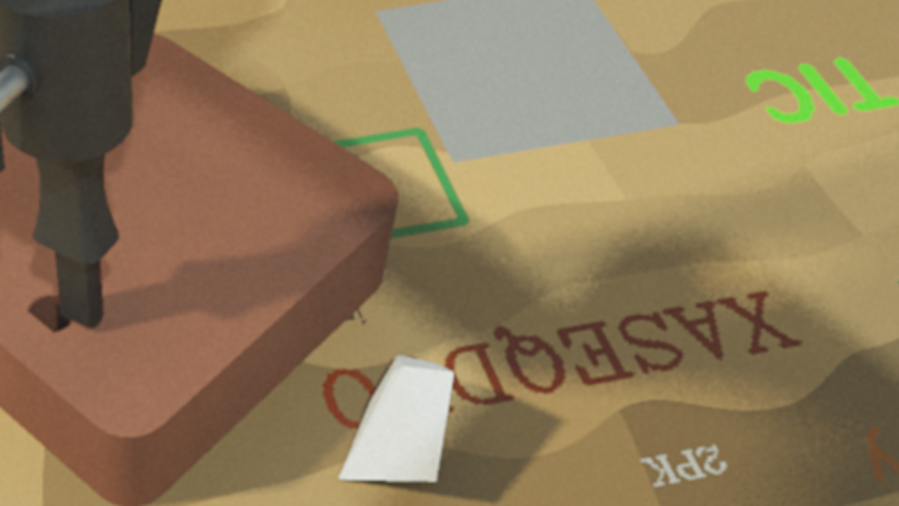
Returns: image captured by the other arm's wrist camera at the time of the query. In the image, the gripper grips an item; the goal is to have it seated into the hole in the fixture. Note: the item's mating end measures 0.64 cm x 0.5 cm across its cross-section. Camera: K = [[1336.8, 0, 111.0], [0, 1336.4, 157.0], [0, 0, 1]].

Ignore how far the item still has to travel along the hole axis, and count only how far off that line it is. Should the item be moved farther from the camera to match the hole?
Yes
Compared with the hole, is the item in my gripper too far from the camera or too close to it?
It's too close to the camera.
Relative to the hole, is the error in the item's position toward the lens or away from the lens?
Toward the lens
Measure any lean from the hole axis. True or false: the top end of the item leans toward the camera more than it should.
False
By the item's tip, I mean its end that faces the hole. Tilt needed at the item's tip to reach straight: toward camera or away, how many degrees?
Away, 6°
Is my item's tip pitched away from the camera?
No.
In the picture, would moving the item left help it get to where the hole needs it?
Yes
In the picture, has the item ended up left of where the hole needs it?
No
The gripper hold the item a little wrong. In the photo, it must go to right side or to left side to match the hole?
Left side
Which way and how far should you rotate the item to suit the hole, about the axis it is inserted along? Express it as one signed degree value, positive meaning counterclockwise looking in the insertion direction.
-12°
